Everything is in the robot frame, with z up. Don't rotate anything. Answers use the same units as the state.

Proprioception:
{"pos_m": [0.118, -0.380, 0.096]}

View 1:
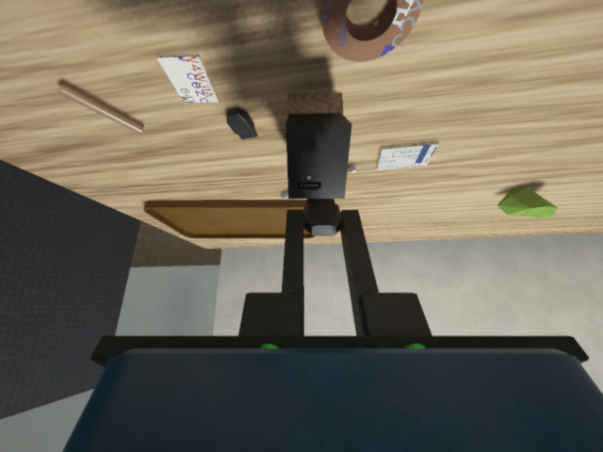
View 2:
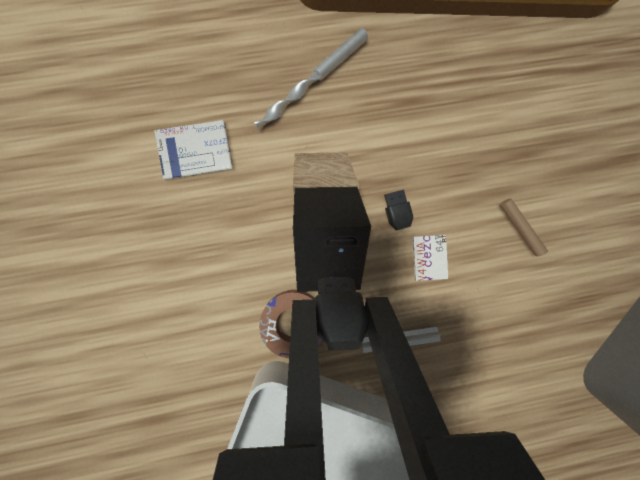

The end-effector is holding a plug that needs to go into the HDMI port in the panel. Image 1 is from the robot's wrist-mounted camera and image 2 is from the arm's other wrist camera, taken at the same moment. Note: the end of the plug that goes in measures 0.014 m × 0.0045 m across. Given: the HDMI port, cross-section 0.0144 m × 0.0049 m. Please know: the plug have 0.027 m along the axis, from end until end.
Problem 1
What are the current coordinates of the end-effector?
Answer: [0.118, -0.380, 0.096]
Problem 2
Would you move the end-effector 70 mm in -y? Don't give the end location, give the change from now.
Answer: [0.000, -0.070, 0.000]
